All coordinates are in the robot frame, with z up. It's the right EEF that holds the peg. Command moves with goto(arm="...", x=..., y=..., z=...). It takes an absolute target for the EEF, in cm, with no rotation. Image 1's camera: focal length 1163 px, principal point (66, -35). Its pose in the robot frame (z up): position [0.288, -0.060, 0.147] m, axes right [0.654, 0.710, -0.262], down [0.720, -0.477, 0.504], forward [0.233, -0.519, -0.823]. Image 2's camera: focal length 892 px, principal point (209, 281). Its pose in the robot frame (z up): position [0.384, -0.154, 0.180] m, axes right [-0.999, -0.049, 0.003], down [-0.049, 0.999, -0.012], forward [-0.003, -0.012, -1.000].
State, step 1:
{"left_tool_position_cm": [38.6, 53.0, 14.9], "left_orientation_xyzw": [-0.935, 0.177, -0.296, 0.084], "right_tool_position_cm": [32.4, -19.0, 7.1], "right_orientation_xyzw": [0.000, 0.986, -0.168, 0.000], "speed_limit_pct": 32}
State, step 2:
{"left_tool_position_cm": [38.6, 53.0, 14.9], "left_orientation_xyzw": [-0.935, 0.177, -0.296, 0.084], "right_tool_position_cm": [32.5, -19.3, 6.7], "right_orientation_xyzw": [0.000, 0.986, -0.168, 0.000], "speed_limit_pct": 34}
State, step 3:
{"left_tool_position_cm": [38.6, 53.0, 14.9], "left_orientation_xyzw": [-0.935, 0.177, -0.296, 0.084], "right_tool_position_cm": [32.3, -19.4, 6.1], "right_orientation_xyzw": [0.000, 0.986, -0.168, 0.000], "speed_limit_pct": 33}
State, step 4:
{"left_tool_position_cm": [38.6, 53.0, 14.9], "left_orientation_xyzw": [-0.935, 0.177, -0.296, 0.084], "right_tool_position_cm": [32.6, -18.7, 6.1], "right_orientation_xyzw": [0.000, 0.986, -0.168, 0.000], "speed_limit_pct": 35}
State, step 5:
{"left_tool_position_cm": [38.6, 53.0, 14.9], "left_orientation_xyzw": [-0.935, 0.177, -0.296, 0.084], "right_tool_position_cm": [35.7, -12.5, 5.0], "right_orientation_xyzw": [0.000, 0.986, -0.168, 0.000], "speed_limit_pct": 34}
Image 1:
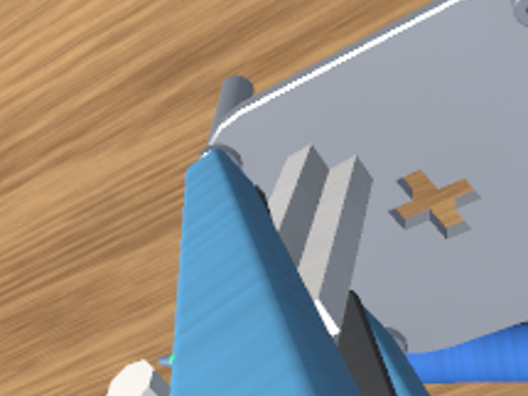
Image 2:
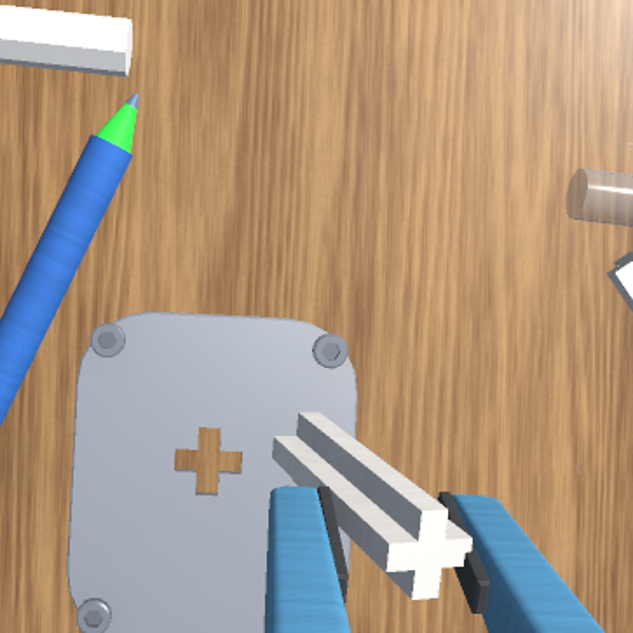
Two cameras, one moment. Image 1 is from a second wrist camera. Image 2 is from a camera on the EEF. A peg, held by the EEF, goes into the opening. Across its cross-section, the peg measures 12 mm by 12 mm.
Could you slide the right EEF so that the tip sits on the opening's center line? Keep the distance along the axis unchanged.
goto(arm="right", x=37.3, y=-12.0, z=5.0)
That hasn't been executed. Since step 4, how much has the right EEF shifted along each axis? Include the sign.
[3.1, 6.2, -1.1]
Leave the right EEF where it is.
goto(arm="right", x=35.7, y=-12.5, z=5.0)
